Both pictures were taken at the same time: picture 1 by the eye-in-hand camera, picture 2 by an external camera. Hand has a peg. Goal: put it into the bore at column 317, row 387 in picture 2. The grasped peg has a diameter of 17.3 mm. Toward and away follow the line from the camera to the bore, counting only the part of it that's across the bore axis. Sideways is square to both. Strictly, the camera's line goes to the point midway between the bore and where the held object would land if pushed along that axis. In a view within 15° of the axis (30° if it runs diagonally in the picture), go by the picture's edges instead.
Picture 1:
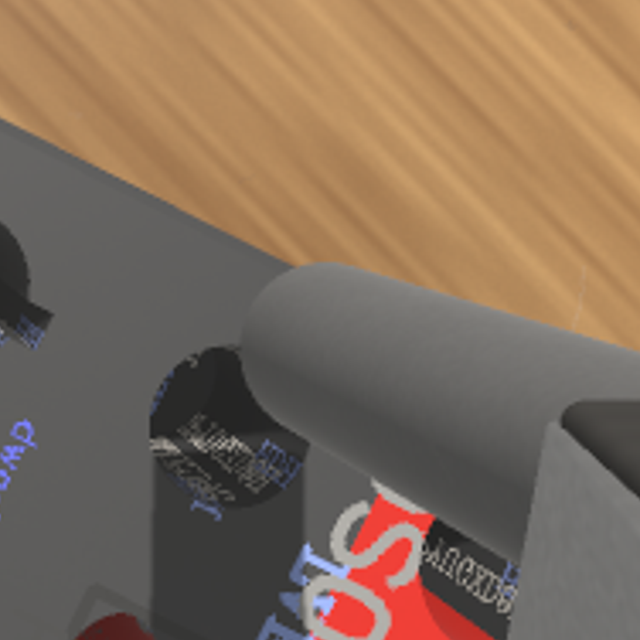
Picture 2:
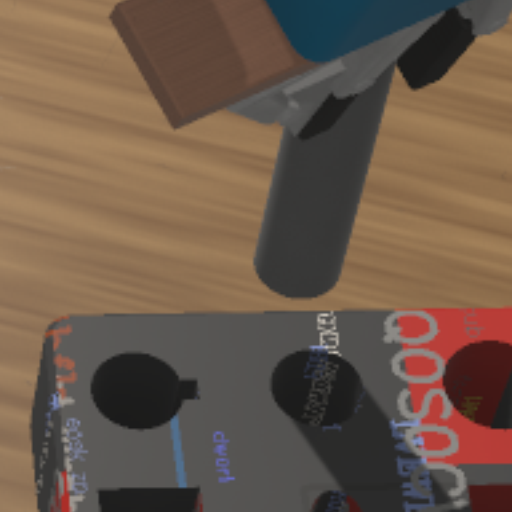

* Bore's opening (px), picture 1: x=230, y=427
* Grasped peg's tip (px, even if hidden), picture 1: x=318, y=346
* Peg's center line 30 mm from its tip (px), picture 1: x=489, y=421
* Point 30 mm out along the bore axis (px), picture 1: x=352, y=515
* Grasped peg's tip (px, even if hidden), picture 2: x=295, y=270
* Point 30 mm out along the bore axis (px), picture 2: x=342, y=301
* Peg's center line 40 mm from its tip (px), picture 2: x=327, y=141
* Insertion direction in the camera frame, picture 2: [0.00, 0.54, 0.84]
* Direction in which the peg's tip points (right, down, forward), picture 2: [0.01, 0.56, 0.83]
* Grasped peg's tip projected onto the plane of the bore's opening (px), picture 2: x=277, y=336
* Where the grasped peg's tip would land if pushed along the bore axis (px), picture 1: x=230, y=303

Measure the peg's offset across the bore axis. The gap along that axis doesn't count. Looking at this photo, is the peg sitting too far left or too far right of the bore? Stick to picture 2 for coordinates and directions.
It's sitting too far left.

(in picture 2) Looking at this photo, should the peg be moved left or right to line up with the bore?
It should be moved right.

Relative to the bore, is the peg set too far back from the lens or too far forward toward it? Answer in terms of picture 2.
Too far back from the lens, 9.9 mm.

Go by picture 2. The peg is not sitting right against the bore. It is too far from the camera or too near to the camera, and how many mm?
Too far from the camera, by 9.9 mm.
